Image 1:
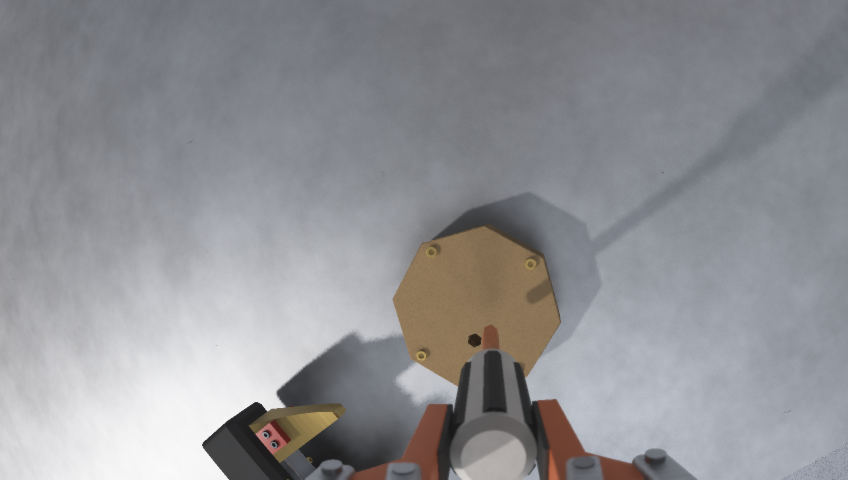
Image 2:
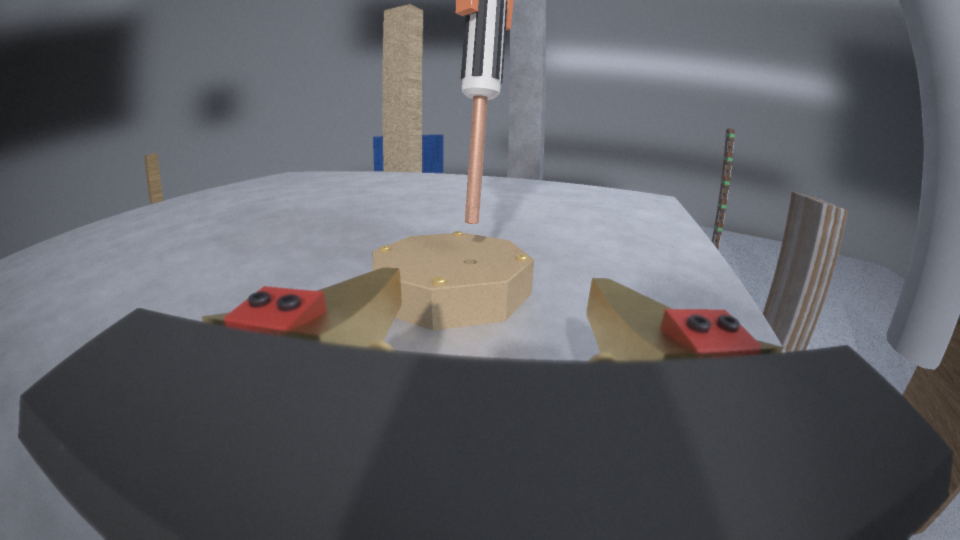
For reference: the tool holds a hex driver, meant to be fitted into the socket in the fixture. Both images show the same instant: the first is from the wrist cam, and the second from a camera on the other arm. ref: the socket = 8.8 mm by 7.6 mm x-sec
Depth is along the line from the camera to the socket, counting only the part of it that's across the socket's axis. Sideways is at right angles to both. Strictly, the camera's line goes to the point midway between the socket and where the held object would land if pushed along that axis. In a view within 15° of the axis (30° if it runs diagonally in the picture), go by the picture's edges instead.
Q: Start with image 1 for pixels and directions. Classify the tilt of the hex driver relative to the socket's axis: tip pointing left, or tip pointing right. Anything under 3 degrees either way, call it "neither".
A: left
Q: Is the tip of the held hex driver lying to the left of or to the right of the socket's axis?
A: right
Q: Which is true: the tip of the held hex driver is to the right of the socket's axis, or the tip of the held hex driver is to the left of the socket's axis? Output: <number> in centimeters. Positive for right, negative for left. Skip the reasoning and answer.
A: 0.58
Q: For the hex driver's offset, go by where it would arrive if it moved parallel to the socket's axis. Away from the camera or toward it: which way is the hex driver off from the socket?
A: toward
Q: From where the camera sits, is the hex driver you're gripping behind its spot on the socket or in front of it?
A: In front
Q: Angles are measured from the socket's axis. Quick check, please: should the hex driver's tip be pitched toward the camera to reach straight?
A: Yes
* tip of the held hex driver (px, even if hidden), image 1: (490, 331)
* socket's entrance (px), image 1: (474, 340)
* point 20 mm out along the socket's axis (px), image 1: (469, 350)
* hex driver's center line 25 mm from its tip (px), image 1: (490, 343)
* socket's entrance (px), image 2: (470, 261)
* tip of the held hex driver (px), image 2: (471, 223)
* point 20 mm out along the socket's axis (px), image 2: (470, 227)
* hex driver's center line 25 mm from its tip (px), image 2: (474, 180)
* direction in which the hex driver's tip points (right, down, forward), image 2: [-0.07, 0.97, 0.25]
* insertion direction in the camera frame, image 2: [-0.01, 0.94, 0.35]
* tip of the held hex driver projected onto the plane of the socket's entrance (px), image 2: (471, 253)
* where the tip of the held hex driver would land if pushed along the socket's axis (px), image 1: (493, 323)
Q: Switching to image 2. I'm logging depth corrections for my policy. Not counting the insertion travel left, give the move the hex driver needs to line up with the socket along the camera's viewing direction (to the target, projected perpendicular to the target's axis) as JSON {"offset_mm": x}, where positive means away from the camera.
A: {"offset_mm": -15.2}
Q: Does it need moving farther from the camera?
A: No.
